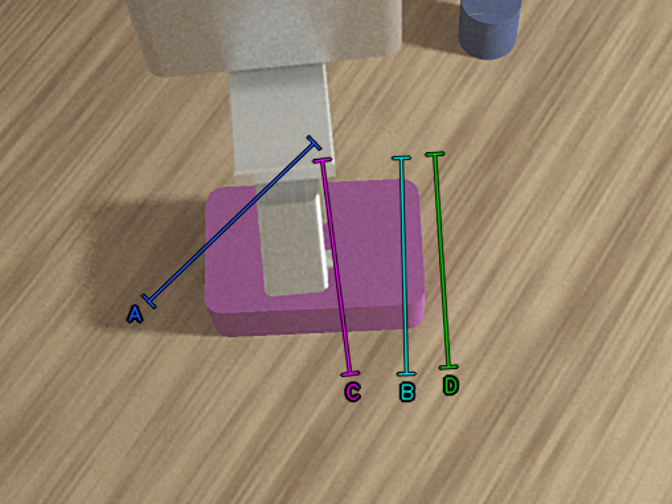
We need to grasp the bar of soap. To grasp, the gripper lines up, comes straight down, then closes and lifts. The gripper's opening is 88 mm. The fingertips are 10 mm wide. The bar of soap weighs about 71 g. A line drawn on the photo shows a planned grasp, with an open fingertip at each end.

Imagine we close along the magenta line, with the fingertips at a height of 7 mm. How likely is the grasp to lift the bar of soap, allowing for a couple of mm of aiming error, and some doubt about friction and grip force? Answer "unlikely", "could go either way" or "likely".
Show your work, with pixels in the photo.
Open fingertips: [322, 160] and [350, 373]
Way in: clear.
The fingers overlap it by 16 mm from their tips.
Width at the pads: 50 mm
Once gripped, the pads press on it about 5° from head-on.
Weight: about 71 g
Center of mass: [315, 258], 7 mm horizontally from the middle of where it's gripped
The pads can hold that.
Answer: likely
